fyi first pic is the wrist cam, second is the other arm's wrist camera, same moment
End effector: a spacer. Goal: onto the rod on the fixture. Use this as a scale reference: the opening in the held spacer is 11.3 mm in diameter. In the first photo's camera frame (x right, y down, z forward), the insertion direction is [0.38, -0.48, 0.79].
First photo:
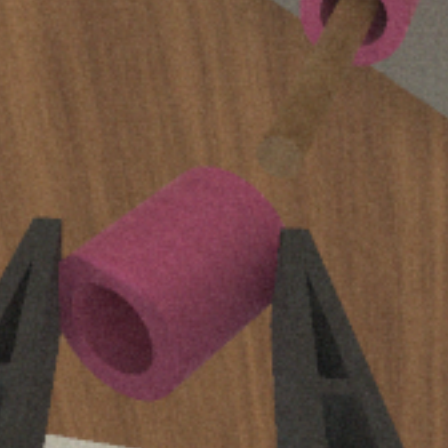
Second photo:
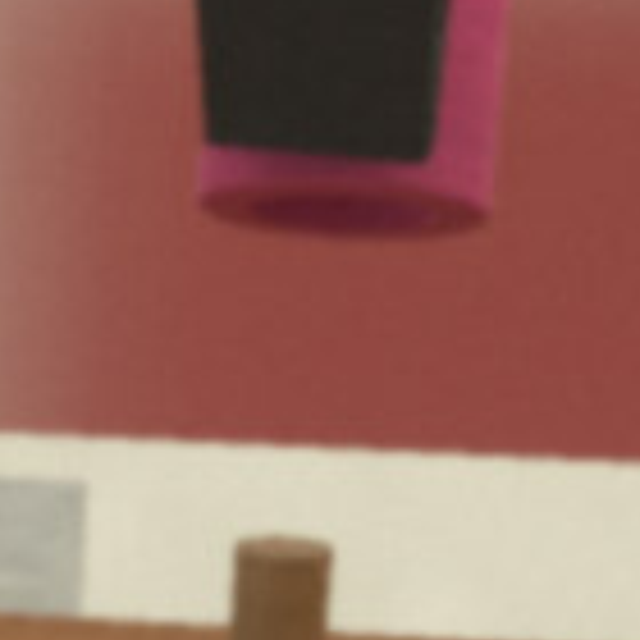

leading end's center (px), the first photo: (230, 235)
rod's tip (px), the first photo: (279, 156)
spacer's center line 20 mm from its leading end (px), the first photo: (115, 326)
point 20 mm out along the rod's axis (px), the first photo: (233, 243)
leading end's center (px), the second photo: (341, 213)
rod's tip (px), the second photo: (283, 546)
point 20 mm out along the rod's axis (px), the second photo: (304, 235)
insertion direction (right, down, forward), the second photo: [0.00, 0.95, 0.31]
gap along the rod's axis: 22 mm
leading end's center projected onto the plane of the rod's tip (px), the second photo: (317, 549)
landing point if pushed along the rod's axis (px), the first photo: (280, 142)

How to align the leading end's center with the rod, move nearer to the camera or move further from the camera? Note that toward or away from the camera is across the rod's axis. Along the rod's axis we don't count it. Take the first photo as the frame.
further

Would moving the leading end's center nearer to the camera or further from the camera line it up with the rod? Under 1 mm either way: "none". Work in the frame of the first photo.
further

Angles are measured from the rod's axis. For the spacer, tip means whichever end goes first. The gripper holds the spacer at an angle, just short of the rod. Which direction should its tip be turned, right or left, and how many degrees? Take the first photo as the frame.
Left, 17 degrees

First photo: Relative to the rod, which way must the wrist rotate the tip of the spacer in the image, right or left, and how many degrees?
Left, 17 degrees

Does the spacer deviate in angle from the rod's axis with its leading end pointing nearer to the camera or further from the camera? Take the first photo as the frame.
nearer

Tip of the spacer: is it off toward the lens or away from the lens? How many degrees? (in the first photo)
Toward the lens, 9°

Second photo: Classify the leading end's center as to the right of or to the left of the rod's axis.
right

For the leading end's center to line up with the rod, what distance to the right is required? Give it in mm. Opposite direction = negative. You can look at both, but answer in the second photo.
-2
